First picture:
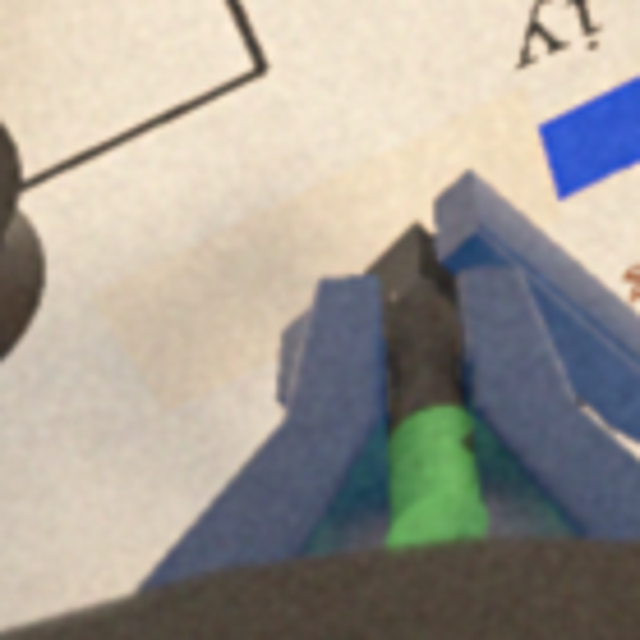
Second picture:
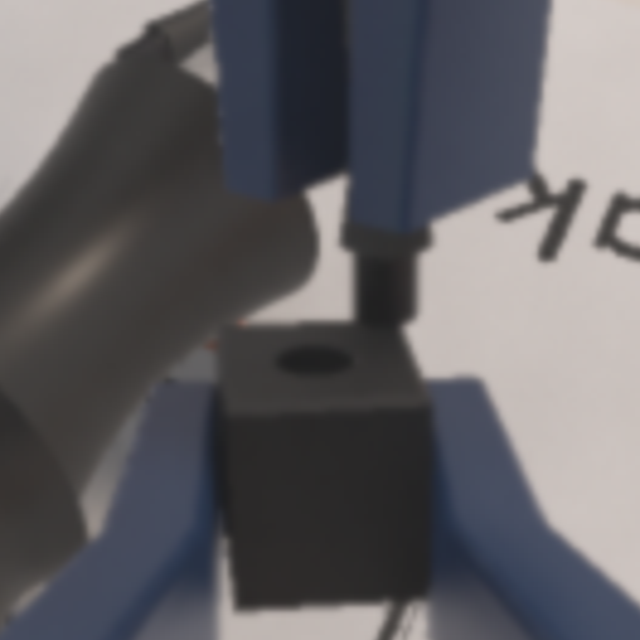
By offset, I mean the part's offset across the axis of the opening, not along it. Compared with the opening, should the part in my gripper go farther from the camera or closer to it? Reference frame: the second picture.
It should go closer to the camera.
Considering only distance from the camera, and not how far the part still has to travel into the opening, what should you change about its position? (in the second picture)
Move it closer to the camera
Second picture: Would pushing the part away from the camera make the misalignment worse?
Yes
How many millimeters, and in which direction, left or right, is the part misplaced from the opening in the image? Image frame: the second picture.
5.2 mm, right
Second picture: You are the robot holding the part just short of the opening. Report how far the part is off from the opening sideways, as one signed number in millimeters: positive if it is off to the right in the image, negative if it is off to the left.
+5.2 mm
